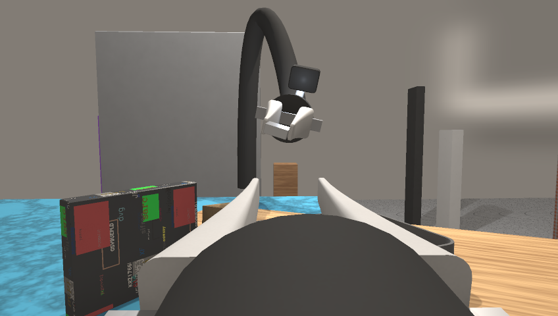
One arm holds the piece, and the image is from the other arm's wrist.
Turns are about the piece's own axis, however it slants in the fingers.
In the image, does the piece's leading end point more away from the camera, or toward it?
toward
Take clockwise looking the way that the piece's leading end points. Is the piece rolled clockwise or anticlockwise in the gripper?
anticlockwise
